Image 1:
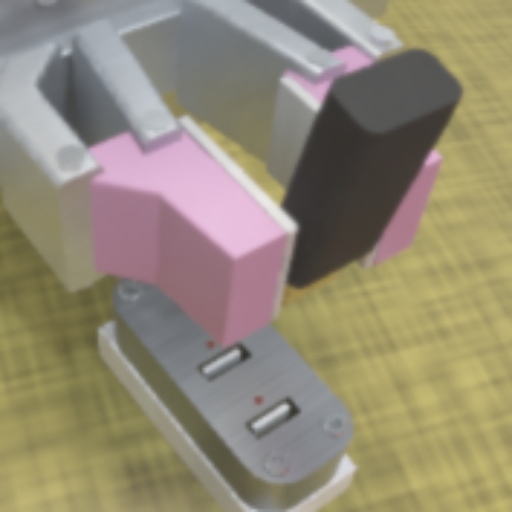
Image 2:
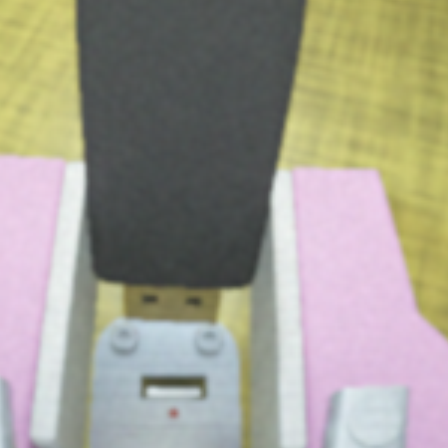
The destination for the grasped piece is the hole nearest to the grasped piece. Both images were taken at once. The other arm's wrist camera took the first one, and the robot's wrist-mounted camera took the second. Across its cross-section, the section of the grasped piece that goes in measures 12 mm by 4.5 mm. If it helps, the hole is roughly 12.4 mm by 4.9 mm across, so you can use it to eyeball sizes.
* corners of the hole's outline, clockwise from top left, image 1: (243, 423), (288, 395), (302, 411), (257, 440)
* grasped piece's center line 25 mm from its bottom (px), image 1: (341, 204)
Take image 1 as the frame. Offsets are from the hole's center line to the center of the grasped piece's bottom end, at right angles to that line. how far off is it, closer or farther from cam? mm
farther, 2.0 mm
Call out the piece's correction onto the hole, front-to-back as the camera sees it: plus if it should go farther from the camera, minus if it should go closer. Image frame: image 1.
-2.0 mm
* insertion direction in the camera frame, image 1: [-0.06, 0.50, 0.87]
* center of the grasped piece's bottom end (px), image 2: (170, 309)
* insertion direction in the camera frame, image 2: [-0.02, 0.68, 0.74]
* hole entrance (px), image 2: (173, 387)
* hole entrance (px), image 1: (273, 417)
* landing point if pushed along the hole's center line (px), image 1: (271, 409)
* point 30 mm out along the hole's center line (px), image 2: (176, 332)
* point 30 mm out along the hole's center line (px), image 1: (293, 338)
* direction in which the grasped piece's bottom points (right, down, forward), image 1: [-0.15, 0.35, 0.92]
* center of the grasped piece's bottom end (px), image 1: (302, 283)
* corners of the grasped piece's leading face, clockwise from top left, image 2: (125, 292), (217, 297), (217, 326), (123, 321)
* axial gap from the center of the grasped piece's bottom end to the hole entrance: 43.8 mm
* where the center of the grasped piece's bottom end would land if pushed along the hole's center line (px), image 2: (168, 396)
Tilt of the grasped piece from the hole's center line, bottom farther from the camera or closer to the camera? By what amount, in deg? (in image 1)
7.3 degrees farther
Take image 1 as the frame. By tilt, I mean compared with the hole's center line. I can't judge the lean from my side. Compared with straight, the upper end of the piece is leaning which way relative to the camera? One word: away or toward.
toward
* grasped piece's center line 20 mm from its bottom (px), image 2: (177, 210)
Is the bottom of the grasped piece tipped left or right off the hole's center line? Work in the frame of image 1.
left
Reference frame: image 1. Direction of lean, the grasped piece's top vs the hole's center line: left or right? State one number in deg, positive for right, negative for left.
7.0
